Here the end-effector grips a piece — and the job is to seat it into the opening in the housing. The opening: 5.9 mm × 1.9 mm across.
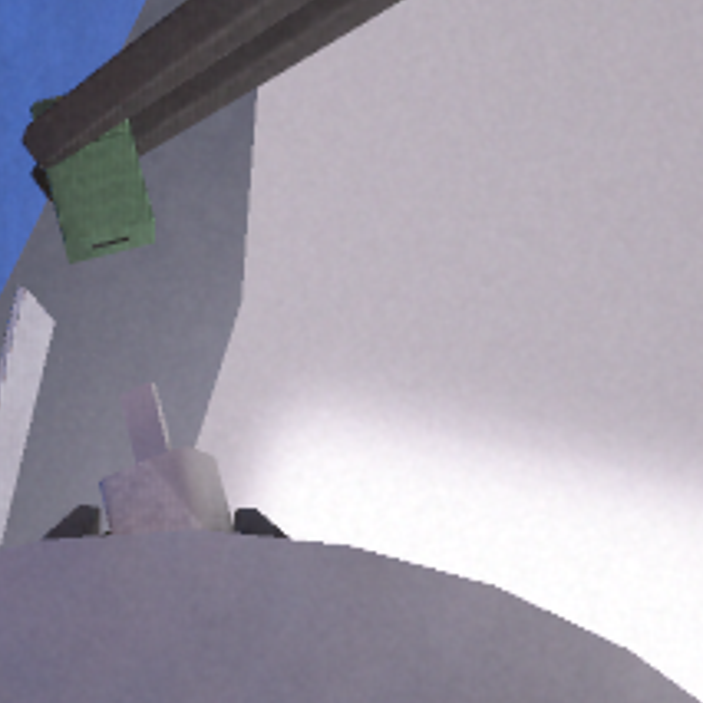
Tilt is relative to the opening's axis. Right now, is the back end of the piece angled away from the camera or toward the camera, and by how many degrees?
Toward the camera, 10 degrees
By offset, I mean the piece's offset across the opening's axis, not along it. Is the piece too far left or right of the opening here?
left
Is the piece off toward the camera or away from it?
toward
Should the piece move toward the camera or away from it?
away
